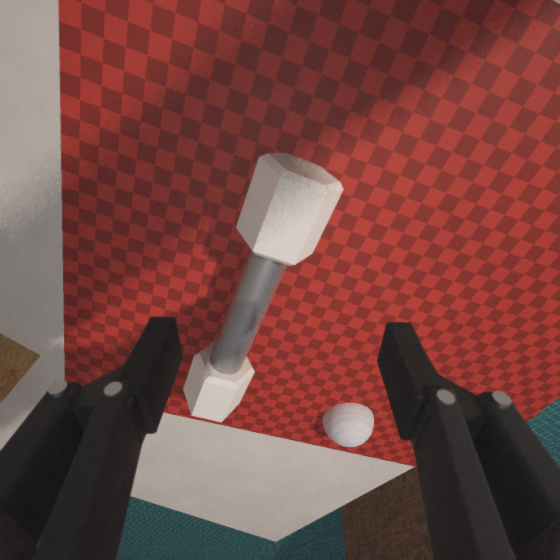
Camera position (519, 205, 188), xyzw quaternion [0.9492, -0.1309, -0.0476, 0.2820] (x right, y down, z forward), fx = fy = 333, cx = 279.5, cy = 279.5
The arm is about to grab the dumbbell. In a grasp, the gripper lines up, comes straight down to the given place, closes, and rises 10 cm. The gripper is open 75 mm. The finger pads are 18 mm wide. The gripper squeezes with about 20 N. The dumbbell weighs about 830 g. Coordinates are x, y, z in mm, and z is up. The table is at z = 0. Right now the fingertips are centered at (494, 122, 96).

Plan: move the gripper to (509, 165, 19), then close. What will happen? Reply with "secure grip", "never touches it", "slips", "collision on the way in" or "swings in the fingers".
slips

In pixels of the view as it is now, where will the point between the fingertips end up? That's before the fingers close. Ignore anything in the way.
(289, 163)

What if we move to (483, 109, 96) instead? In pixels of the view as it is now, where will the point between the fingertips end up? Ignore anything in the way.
(263, 368)

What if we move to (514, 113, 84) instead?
(334, 326)

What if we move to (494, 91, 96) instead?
(300, 393)
